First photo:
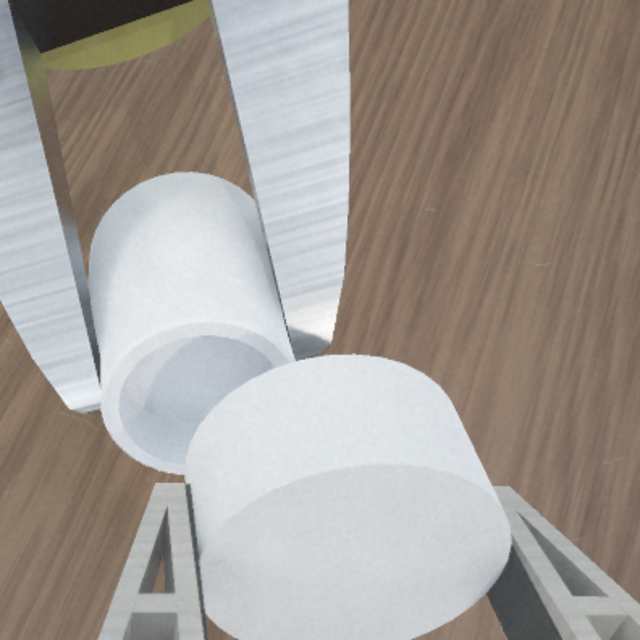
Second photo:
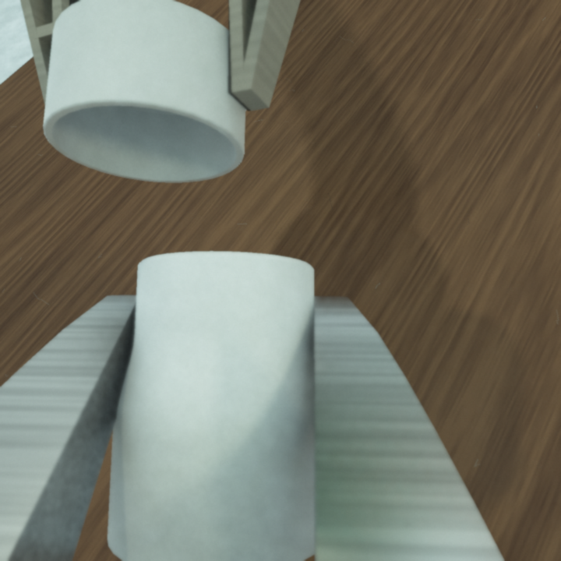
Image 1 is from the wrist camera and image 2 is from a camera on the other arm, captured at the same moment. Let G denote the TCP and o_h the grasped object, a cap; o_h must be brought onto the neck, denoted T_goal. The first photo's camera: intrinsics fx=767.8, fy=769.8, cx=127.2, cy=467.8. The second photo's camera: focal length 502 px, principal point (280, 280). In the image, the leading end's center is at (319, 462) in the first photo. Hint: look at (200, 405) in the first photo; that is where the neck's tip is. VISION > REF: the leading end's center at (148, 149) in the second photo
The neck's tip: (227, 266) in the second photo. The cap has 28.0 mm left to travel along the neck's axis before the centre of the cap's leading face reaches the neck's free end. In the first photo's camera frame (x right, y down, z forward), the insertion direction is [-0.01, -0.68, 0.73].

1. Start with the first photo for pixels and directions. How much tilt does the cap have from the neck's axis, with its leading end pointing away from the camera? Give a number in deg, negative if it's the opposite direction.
-2
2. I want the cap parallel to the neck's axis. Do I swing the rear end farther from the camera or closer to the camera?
closer
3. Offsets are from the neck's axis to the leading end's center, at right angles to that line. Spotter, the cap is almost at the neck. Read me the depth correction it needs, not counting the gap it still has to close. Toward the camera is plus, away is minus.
-4.5 mm
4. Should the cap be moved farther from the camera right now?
Yes
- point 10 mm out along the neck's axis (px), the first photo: (205, 436)
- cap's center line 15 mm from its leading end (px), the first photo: (337, 529)
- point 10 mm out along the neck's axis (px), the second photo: (228, 225)
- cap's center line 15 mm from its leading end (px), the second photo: (152, 92)
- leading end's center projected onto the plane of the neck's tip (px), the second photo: (143, 263)
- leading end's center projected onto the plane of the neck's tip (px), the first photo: (291, 367)
